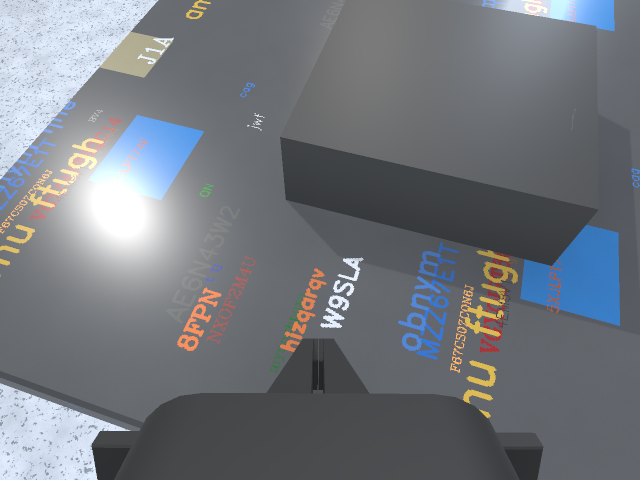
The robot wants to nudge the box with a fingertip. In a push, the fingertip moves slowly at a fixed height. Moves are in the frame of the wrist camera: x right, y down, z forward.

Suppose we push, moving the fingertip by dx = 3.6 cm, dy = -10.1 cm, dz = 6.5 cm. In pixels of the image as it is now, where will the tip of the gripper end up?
(389, 122)

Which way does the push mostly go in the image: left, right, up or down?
up

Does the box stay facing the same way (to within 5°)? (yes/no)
no

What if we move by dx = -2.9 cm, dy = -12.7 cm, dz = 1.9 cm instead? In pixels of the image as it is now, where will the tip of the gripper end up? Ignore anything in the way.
(248, 32)

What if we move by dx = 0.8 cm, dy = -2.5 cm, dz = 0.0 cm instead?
(339, 284)
